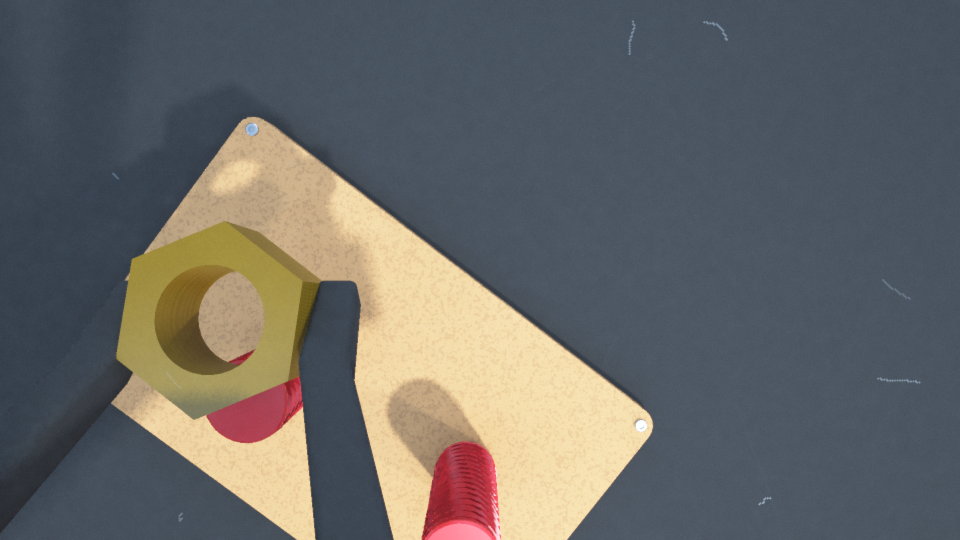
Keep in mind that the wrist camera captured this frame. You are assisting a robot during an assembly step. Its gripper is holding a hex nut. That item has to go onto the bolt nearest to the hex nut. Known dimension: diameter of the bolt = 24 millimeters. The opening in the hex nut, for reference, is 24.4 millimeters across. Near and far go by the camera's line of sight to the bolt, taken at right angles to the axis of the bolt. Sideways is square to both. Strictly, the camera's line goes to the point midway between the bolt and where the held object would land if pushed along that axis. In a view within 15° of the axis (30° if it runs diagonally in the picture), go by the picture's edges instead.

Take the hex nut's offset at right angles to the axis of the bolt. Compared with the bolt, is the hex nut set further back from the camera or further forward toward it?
Further forward
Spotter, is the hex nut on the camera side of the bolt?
Yes
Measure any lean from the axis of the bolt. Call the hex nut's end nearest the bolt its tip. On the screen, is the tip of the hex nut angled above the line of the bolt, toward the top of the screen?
No
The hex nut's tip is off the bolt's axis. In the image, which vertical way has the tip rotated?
Down
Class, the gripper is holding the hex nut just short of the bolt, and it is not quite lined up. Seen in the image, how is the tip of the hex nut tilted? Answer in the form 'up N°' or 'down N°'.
down 6°
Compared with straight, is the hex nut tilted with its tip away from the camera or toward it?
It's tilted with its tip away from the camera.
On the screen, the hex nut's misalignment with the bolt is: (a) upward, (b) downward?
(a) upward
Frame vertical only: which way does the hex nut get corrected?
Toward the bottom
